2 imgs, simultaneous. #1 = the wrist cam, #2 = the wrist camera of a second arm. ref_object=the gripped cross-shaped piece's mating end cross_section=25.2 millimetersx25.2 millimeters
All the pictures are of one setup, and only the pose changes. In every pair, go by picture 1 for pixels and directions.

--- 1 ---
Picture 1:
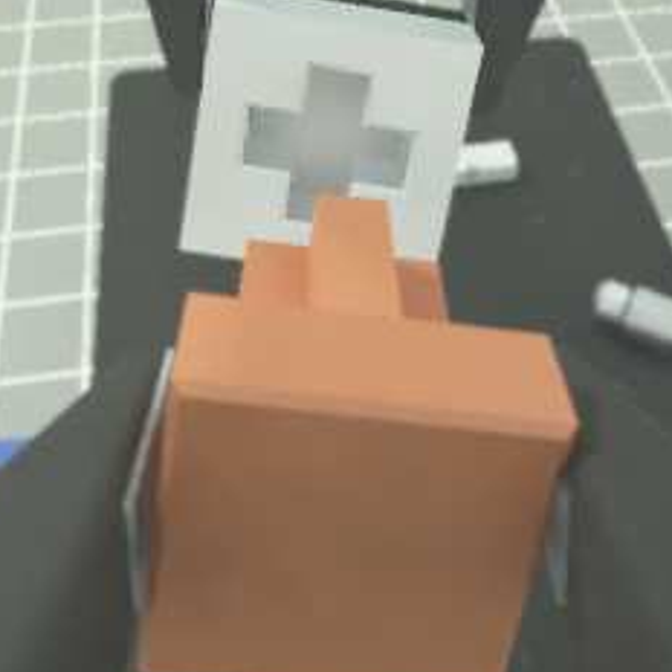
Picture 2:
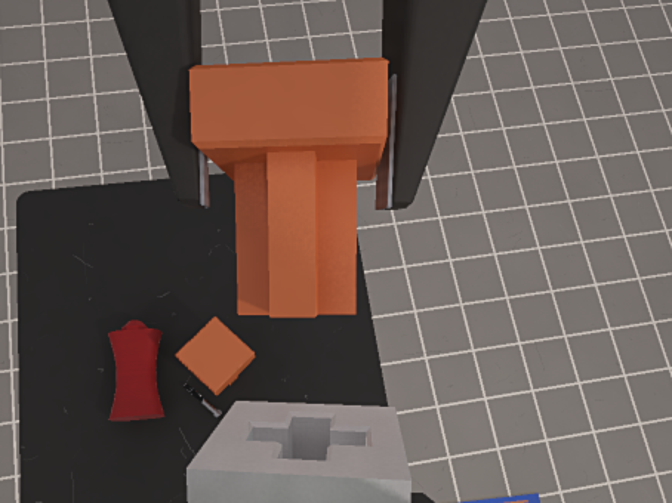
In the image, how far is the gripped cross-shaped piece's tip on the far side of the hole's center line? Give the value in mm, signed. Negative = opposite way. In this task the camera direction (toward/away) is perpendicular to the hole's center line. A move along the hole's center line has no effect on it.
9
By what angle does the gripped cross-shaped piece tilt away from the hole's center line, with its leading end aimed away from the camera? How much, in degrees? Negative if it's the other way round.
-5
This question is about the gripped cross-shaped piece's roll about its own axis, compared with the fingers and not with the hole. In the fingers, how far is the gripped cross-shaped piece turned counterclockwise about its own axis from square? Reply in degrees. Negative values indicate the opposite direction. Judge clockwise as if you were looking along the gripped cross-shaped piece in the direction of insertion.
-10
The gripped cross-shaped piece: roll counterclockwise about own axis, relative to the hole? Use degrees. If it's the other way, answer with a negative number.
1
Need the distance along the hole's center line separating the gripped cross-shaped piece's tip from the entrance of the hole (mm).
25

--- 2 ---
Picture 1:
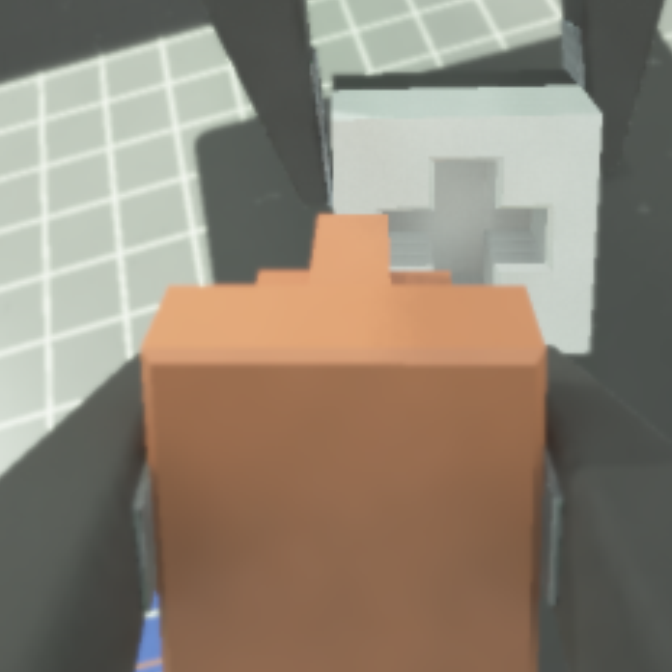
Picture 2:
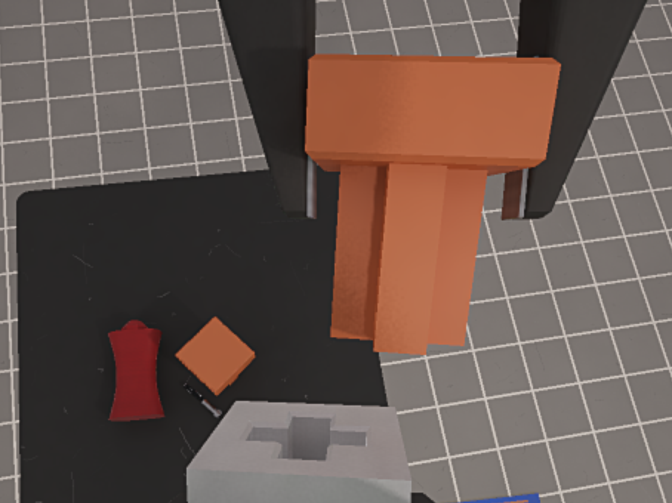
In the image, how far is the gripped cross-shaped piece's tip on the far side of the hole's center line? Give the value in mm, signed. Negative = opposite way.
-5
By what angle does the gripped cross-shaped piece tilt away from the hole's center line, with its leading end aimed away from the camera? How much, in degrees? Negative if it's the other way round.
4
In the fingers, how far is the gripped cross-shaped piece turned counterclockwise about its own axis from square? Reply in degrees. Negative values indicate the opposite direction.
0
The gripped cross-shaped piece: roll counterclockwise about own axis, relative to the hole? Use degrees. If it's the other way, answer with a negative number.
0
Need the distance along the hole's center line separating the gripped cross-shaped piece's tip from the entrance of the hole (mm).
22

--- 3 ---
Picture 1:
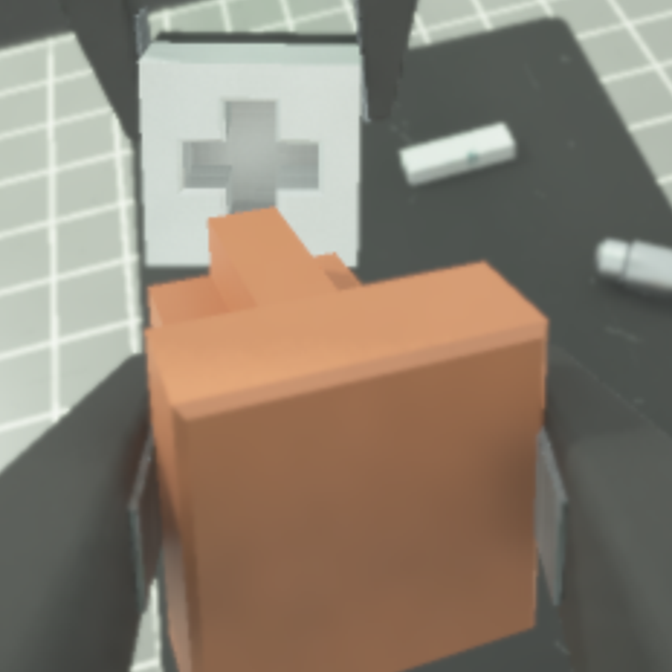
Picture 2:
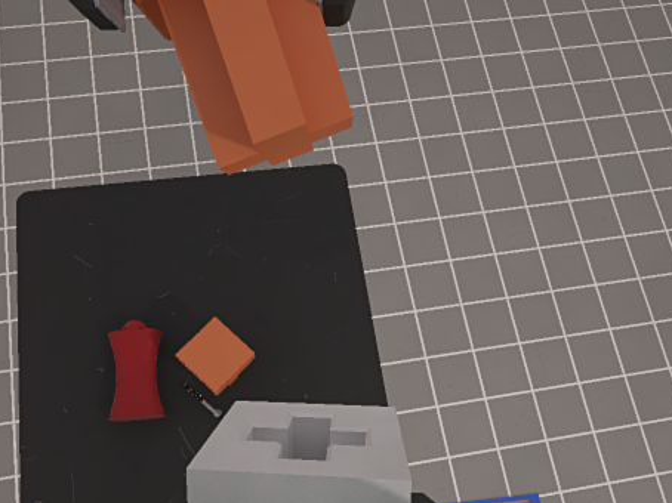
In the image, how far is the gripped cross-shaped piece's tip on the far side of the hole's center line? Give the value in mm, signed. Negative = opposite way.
-5
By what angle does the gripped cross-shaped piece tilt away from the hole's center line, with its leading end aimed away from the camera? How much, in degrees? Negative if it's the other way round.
4
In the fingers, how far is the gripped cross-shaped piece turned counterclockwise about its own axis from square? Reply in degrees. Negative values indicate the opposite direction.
0
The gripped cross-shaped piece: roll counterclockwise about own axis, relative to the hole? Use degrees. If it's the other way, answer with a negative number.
2
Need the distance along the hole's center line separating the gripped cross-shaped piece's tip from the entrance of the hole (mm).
57

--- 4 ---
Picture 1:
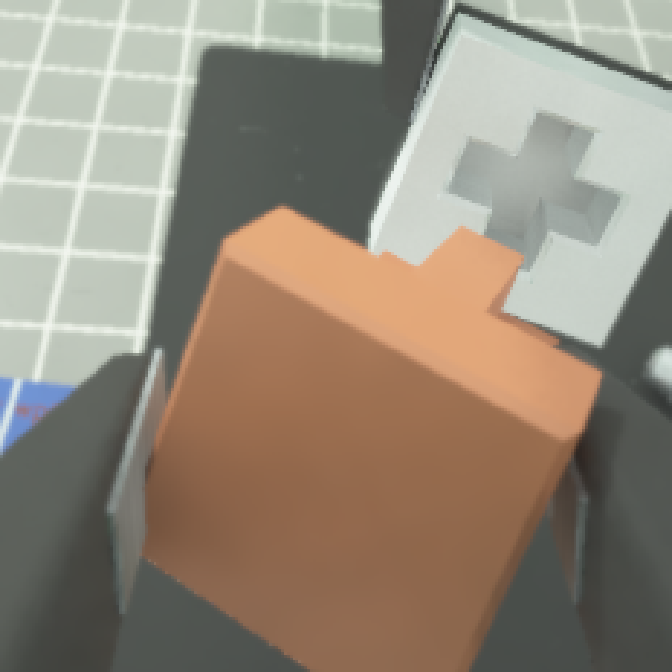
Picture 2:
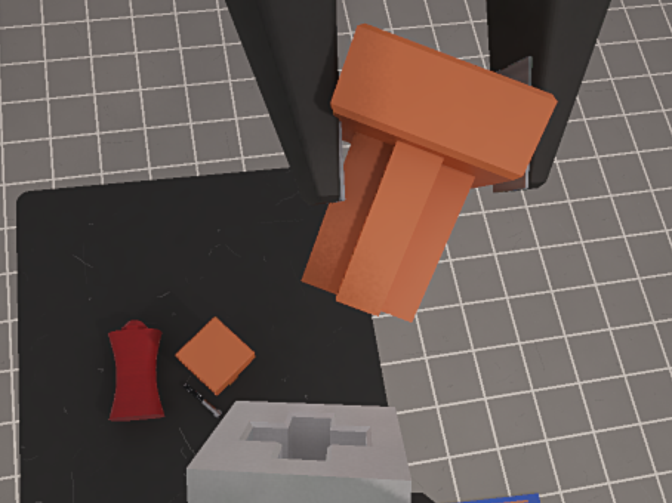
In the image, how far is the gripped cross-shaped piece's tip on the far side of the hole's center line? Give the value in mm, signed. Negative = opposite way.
4
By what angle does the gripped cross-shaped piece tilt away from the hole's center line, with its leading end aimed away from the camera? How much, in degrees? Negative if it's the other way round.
12
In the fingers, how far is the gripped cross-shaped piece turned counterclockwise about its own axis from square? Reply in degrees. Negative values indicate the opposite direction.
-22
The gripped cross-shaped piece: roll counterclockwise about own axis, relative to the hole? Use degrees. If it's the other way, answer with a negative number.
1
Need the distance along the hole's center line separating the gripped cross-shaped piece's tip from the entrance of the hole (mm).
28

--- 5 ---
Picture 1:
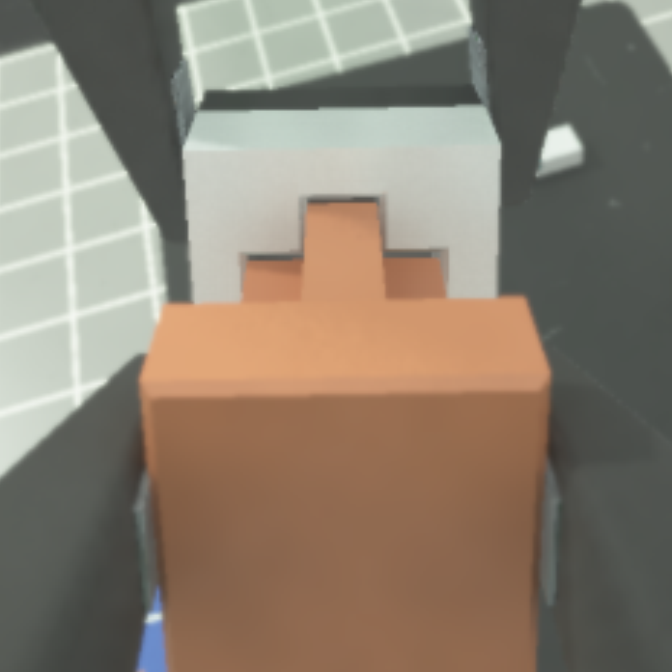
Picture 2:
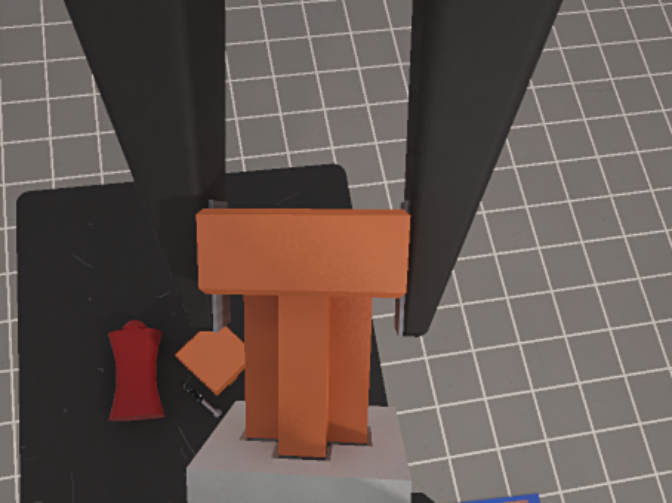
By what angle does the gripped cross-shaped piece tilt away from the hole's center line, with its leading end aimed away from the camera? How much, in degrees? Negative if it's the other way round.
0
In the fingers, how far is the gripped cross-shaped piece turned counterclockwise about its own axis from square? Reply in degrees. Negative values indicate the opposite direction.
0
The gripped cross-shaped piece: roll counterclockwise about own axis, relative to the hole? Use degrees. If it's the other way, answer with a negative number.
0
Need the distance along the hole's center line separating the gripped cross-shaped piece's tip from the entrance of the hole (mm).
0
